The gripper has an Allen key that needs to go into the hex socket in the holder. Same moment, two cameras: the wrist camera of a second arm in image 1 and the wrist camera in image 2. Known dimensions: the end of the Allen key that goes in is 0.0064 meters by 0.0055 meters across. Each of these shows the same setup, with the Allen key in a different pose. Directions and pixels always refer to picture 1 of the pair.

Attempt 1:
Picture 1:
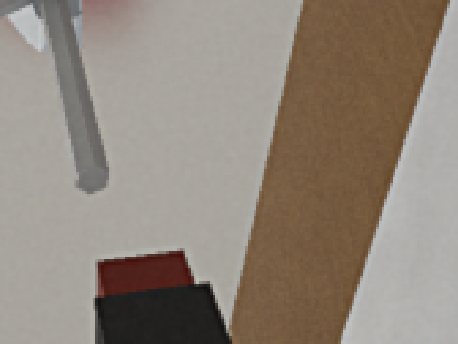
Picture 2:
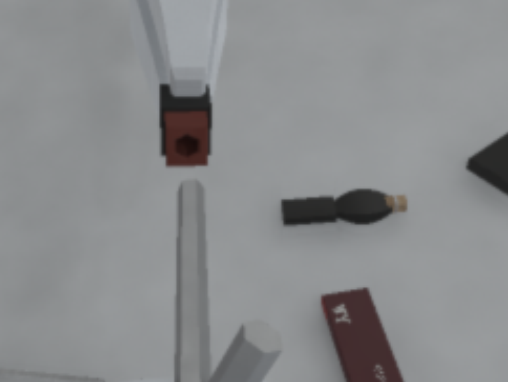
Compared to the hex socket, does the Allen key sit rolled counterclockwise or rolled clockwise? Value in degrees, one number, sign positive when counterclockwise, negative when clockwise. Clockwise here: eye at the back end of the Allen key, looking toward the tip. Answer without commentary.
-21.3
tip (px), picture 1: [92, 181]
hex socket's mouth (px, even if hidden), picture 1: [139, 283]

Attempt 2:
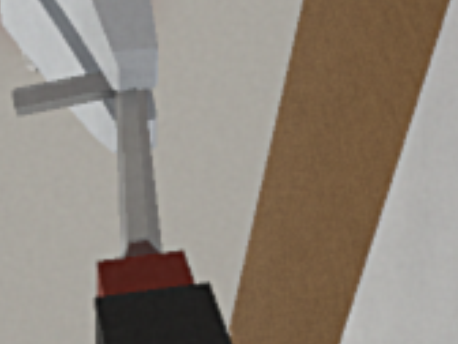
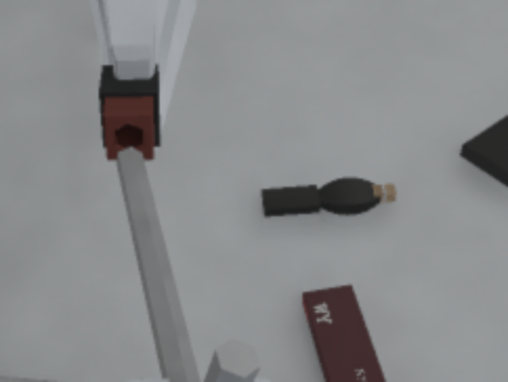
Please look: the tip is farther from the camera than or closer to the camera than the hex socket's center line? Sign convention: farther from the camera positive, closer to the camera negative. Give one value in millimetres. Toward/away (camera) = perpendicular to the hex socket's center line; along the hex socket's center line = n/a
0.3
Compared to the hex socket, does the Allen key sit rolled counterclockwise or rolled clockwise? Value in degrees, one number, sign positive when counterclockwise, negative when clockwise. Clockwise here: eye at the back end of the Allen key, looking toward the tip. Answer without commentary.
-10.3
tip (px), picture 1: [141, 255]
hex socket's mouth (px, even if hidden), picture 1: [139, 283]
